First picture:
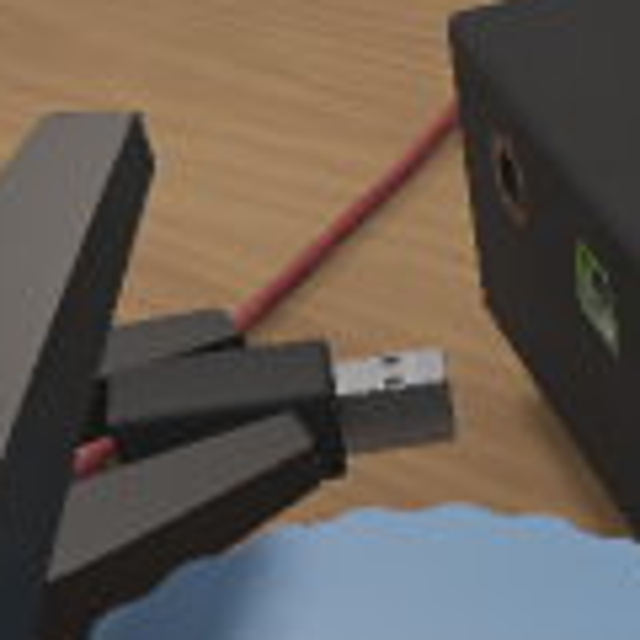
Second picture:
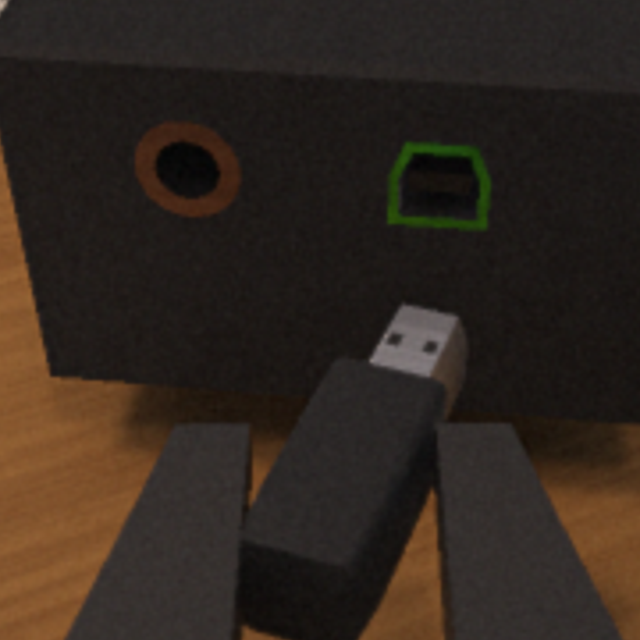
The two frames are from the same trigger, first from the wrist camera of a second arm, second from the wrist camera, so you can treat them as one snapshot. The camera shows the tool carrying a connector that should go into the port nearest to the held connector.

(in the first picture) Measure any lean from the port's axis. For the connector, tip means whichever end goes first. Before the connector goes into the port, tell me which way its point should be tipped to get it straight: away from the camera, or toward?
Away

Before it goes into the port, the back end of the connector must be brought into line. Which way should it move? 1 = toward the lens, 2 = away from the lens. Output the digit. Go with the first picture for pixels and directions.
1

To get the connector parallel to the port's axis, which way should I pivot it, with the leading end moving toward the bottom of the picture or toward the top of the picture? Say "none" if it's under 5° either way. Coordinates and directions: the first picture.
Up

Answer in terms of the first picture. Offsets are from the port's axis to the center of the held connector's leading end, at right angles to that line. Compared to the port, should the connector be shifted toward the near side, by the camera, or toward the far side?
Toward the near side, 3.3 mm.

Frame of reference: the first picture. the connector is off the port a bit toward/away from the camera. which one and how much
away, 3.3 mm

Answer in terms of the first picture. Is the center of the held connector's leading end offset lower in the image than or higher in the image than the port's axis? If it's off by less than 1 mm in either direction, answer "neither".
Lower

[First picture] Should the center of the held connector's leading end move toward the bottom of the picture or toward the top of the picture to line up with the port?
Up
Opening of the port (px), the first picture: (595, 294)
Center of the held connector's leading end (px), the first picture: (449, 390)
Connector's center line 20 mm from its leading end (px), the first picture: (262, 417)
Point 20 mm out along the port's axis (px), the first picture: (417, 347)
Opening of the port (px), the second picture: (439, 186)
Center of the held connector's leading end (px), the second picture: (428, 339)
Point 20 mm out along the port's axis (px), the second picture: (424, 303)
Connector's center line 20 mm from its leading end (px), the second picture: (360, 472)
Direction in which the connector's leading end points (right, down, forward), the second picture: [0.35, -0.64, 0.68]
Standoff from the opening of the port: 0.0175 m
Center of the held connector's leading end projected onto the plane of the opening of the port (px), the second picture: (441, 237)
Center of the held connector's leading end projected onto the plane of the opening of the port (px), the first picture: (602, 343)

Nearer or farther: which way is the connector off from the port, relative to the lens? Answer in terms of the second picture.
Farther

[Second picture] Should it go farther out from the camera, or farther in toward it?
Farther in toward the camera, 6.2 mm.

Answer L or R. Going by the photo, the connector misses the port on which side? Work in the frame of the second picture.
R
